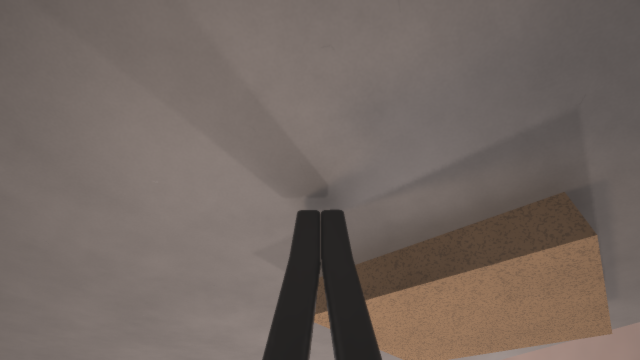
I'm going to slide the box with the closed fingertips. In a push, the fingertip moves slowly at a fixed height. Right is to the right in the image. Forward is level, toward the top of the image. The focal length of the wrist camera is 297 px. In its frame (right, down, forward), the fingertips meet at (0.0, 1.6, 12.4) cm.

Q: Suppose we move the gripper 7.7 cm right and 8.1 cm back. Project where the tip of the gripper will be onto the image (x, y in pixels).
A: (445, 293)

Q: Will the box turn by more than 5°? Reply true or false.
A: false

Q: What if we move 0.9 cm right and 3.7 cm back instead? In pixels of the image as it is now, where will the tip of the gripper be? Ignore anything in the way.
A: (338, 259)
